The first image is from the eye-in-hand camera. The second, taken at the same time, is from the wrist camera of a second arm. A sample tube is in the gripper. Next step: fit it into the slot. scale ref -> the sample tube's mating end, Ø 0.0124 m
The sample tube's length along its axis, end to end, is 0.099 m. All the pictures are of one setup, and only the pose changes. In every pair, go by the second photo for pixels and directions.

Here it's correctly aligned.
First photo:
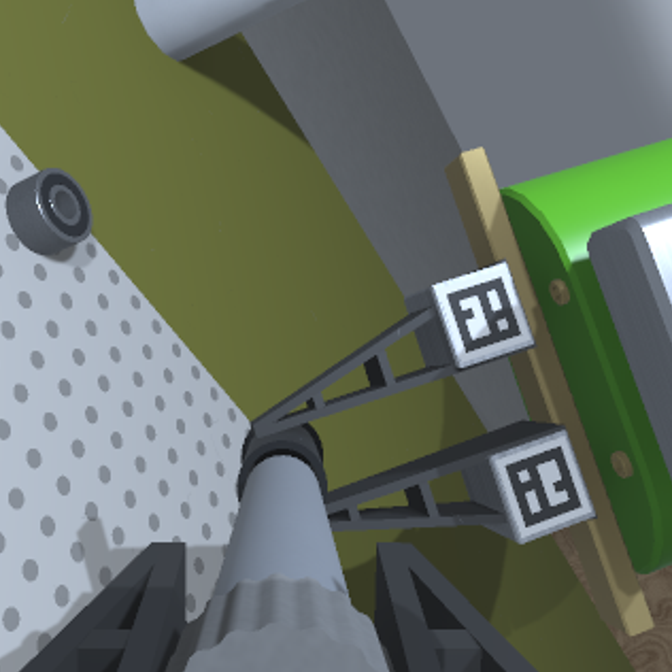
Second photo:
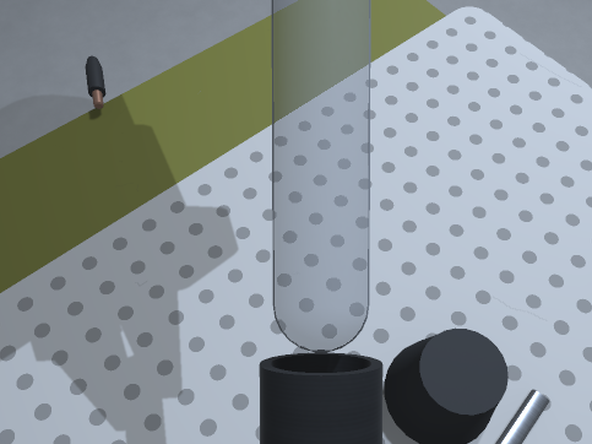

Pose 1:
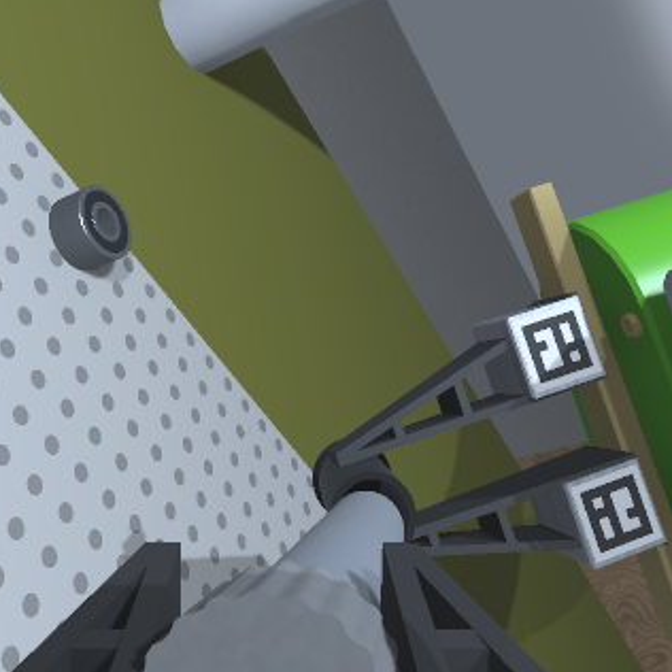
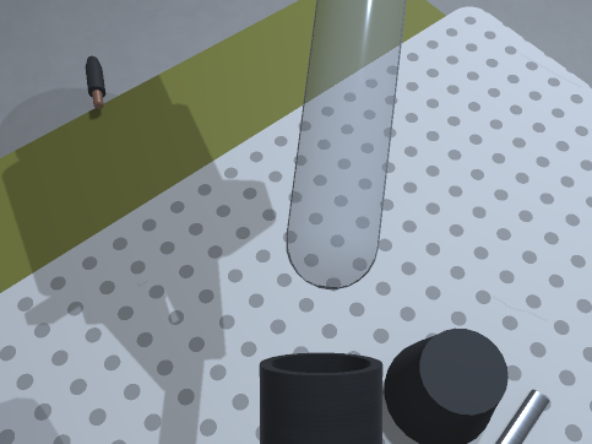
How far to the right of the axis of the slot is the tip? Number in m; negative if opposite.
0.0007
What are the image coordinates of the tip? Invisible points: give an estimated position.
(326, 288)
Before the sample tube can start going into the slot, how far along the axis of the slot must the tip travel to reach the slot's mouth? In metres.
0.0096 m

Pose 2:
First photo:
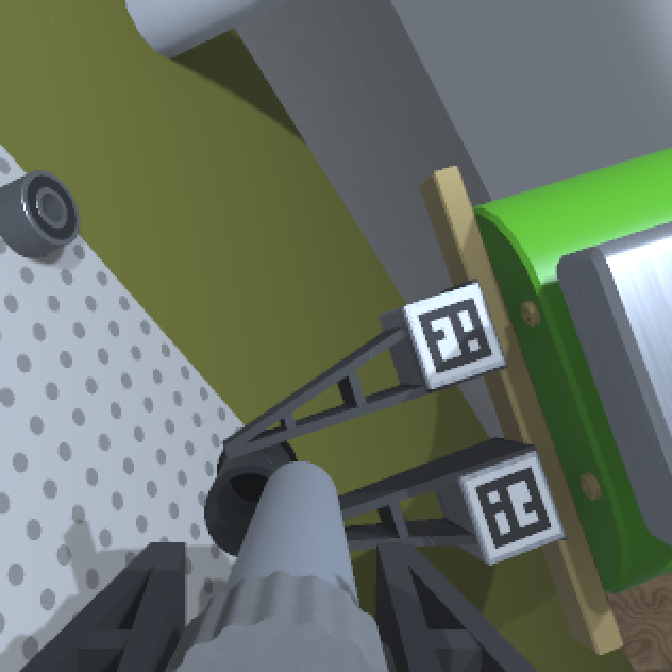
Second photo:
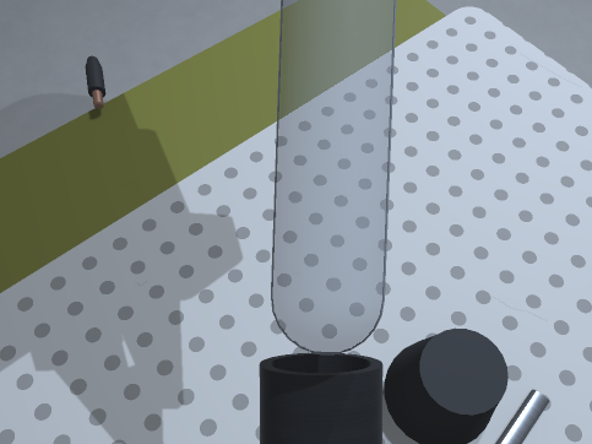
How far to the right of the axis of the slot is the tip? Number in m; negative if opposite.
0.0005
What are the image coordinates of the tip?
(325, 353)
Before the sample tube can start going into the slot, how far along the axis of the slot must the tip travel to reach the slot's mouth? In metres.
0.0028 m
